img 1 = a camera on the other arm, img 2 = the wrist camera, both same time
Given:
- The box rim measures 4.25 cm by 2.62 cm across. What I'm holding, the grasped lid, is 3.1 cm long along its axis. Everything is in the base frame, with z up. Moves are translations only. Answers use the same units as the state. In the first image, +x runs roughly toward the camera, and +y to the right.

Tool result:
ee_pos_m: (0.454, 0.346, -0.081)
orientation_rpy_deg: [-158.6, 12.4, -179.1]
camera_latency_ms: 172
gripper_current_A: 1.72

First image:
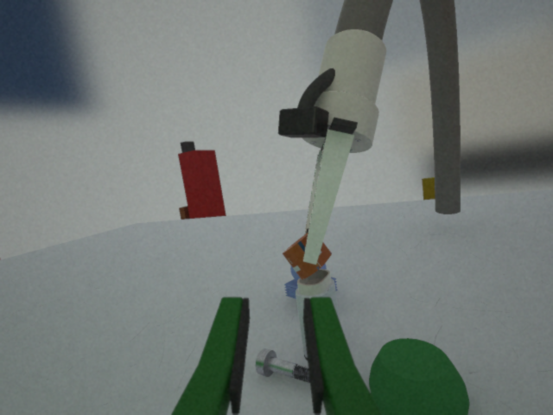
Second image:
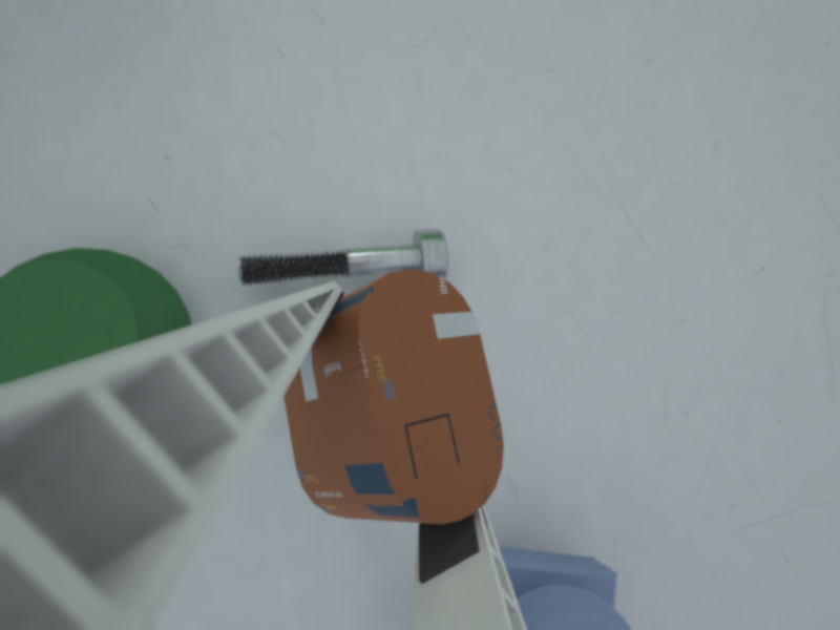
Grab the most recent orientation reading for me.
[-158.6, 12.4, -179.1]
